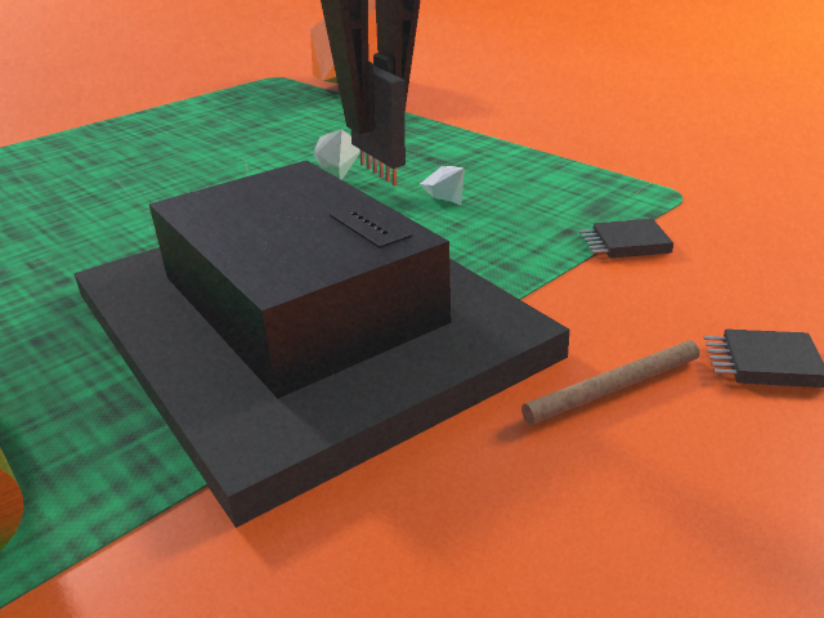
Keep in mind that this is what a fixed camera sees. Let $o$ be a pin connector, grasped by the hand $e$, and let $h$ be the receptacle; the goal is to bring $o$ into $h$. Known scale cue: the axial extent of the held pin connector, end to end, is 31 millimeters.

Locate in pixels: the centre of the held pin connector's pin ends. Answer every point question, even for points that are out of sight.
(378, 174)

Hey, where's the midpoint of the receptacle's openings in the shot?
(369, 222)

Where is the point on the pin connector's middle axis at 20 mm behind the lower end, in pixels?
(376, 109)

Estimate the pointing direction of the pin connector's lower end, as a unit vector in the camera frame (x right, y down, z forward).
[0.00, 0.83, 0.56]

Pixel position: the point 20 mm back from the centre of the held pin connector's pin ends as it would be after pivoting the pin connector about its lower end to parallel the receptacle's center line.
(373, 108)

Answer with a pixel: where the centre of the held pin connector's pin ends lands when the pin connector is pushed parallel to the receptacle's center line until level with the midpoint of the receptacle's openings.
(381, 220)

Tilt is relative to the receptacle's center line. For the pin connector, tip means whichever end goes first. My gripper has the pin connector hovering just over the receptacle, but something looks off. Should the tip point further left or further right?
Further right.

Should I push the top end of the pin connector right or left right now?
Left

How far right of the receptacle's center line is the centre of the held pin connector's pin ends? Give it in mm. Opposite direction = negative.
4

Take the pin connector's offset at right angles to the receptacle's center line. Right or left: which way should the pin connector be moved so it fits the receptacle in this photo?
left

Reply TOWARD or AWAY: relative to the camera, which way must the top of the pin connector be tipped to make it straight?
AWAY

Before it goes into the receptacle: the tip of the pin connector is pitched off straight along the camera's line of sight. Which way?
Away from the lens

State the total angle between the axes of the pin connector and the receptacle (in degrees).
3.7
